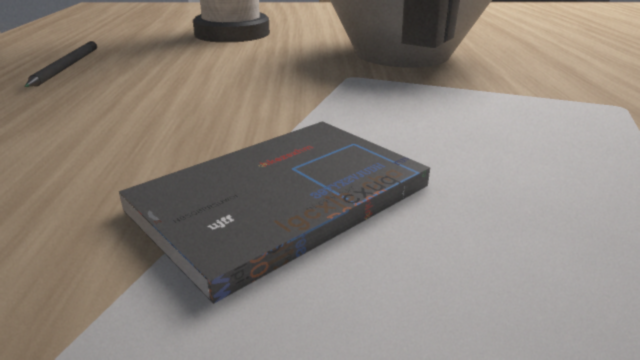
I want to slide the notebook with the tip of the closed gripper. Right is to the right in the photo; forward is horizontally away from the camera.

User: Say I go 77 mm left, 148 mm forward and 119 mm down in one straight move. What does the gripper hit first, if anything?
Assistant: The notebook
